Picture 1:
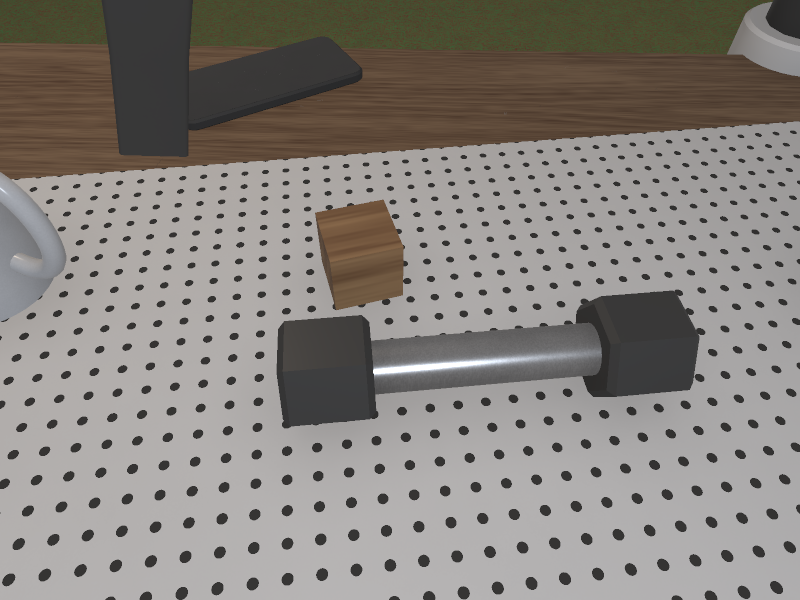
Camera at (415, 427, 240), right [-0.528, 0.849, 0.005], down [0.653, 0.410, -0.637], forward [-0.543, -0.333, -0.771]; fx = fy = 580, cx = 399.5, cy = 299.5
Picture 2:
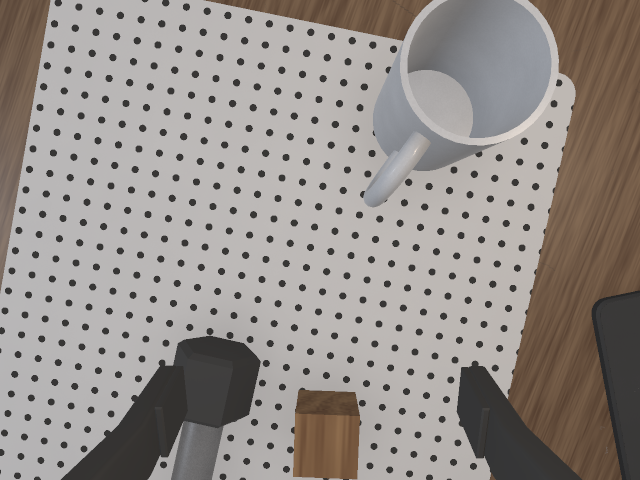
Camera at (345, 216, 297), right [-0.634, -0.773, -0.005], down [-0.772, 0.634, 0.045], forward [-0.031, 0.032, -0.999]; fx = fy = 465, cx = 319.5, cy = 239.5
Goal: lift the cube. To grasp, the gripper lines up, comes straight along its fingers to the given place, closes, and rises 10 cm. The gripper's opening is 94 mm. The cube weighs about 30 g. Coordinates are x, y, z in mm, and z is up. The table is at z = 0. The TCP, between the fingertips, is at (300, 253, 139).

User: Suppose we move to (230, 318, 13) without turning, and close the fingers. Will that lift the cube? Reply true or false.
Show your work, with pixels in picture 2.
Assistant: Open fingertips: (238, 464) and (388, 465)
Their height above the table: 13 mm
Way in: clear.
The fingers overlap it by 16 mm from their tips.
They only catch its edge, so the first finger pushes it aside.
Answer: false

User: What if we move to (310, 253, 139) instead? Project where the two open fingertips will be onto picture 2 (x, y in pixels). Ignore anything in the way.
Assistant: (168, 367) and (441, 368)

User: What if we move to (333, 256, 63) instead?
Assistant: (183, 287) and (369, 288)

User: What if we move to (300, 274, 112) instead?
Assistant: (166, 396) and (398, 397)

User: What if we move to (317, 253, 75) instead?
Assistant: (203, 313) and (399, 313)
